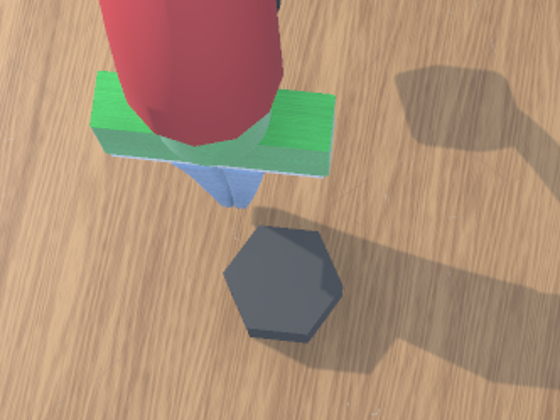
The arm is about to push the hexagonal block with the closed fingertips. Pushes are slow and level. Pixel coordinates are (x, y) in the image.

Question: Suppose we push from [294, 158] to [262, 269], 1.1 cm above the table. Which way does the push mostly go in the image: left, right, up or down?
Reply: down

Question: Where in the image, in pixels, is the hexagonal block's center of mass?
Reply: [283, 285]

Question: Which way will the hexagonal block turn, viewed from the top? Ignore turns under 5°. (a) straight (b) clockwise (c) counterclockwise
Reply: c
